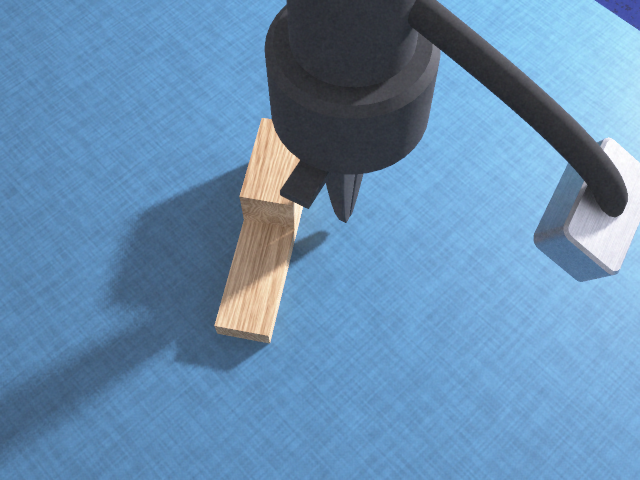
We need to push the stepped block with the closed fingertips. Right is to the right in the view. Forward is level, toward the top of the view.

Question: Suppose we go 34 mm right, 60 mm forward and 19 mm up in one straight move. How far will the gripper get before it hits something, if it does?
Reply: All the way
